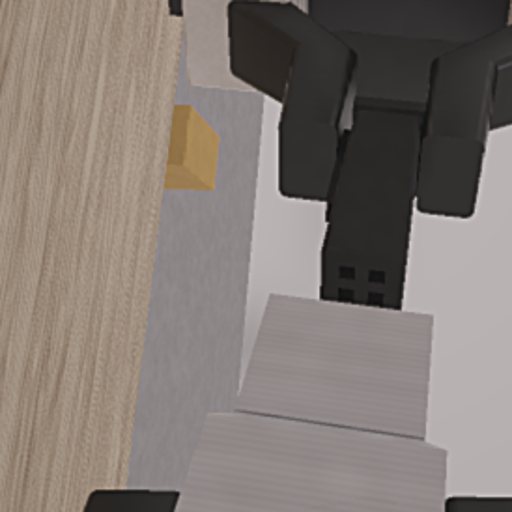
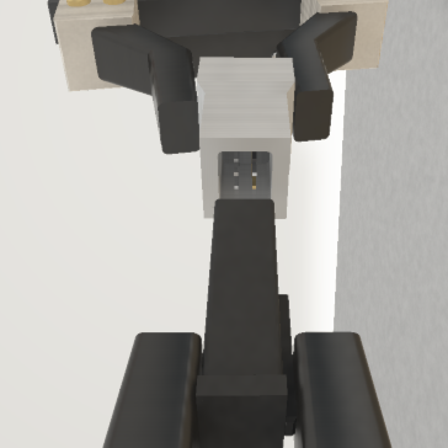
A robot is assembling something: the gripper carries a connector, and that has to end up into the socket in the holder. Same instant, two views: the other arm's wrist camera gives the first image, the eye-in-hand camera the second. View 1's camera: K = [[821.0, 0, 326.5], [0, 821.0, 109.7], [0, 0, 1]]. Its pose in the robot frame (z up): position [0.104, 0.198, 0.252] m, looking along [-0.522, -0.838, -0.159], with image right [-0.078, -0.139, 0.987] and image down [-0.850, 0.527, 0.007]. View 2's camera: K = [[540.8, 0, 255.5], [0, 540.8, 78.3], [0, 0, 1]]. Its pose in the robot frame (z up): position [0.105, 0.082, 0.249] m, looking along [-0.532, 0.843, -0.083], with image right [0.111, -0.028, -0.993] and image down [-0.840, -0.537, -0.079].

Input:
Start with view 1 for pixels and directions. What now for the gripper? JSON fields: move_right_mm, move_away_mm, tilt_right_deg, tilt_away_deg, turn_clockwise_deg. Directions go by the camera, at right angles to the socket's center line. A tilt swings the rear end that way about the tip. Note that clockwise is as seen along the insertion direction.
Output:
{"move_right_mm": 0.0, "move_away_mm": 0.0, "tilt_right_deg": 0, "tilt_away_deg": 0, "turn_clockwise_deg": 0}
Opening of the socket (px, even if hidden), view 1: (347, 373)
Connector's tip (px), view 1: (360, 296)
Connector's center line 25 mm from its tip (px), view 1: (385, 155)
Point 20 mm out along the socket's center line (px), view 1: (371, 231)
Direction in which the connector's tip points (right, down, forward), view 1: [-0.16, 0.53, -0.83]
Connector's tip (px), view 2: (244, 226)
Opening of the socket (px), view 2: (245, 180)
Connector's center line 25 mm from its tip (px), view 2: (242, 401)
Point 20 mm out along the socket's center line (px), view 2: (243, 285)
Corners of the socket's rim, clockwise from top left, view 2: (217, 151), (273, 151), (271, 207), (219, 207)
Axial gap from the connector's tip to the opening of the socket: 10 mm
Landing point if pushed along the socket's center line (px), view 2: (245, 180)
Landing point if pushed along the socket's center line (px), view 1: (347, 373)
